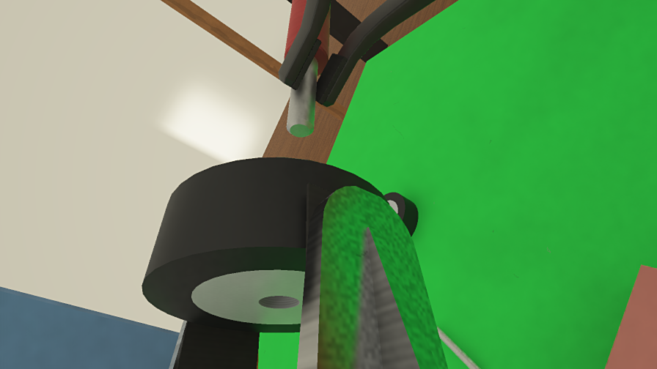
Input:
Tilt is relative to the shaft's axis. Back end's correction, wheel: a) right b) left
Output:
b

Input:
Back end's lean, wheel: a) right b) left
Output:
a

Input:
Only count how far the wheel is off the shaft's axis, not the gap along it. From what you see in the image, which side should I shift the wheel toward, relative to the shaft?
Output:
The right

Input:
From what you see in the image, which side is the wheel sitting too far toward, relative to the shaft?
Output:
The left

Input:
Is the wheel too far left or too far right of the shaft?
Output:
left

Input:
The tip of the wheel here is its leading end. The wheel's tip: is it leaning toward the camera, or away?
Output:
away

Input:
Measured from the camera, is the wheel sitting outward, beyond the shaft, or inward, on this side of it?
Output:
Inward
